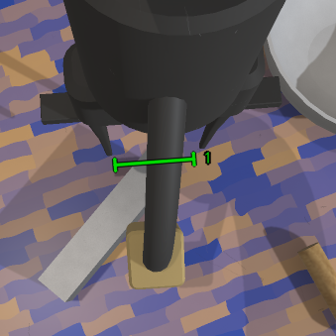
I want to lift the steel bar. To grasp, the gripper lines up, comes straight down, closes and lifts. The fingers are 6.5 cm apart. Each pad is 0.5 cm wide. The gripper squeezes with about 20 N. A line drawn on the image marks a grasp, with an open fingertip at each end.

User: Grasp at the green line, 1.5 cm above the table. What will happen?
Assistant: It slips out as the fingers close.
